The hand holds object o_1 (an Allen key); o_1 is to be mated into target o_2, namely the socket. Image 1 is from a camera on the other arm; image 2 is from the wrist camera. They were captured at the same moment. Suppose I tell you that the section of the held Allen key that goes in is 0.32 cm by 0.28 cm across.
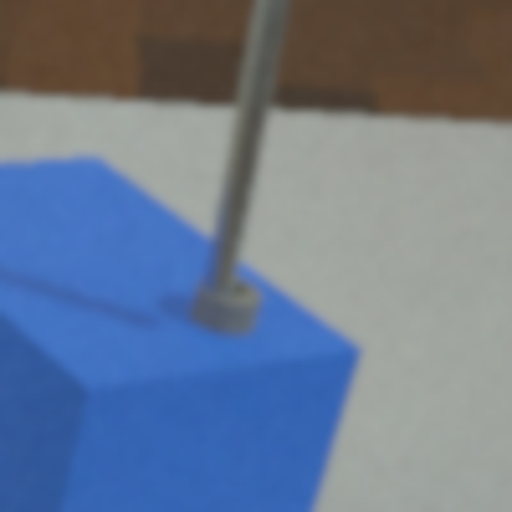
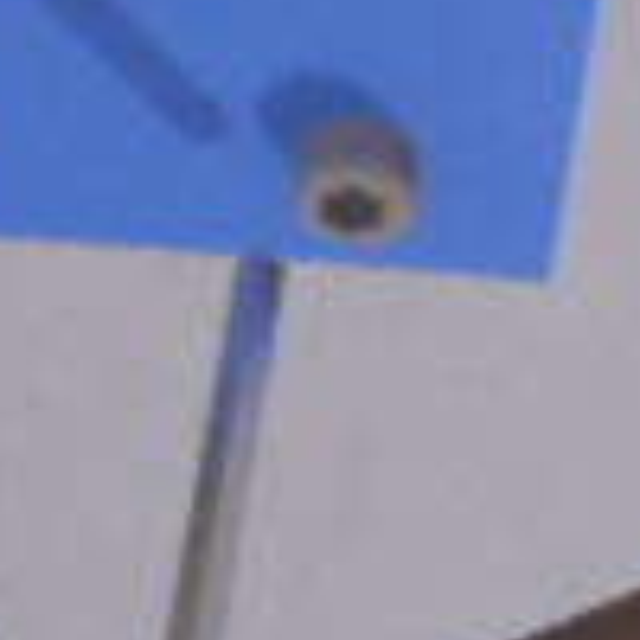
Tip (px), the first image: [218, 290]
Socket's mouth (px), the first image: [230, 286]
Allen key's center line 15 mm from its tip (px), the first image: [245, 146]
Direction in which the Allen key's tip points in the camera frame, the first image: [-0.11, 0.82, 0.56]
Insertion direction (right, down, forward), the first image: [-0.17, 0.82, 0.55]
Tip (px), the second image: [261, 268]
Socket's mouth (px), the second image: [352, 210]
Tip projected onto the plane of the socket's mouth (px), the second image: [264, 244]
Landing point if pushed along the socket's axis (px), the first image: [214, 306]

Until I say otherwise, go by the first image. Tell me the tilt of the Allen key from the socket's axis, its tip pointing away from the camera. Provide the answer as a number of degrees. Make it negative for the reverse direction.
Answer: 1

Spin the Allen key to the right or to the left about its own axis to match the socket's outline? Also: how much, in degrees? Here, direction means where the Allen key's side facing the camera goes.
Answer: Unclear from this view: probably between 17° left and 14° right. I'd look again from closer, or from another side.

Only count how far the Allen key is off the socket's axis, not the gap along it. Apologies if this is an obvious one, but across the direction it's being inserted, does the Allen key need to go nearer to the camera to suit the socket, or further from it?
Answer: further

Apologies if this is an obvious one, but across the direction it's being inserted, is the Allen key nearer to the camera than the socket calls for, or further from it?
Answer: nearer

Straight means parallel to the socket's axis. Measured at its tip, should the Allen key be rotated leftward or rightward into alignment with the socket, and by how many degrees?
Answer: Leftward, 3°

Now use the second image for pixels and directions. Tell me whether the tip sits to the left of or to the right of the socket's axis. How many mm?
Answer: 4.6 mm left

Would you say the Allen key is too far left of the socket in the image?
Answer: Yes
